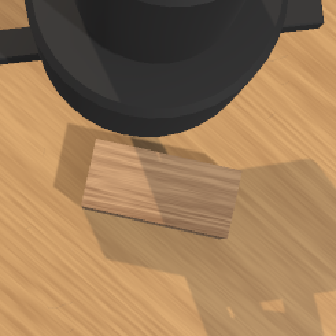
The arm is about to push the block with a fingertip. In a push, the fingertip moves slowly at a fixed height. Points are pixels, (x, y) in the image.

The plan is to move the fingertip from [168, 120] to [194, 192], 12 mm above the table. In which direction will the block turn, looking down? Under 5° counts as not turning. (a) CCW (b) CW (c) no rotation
b
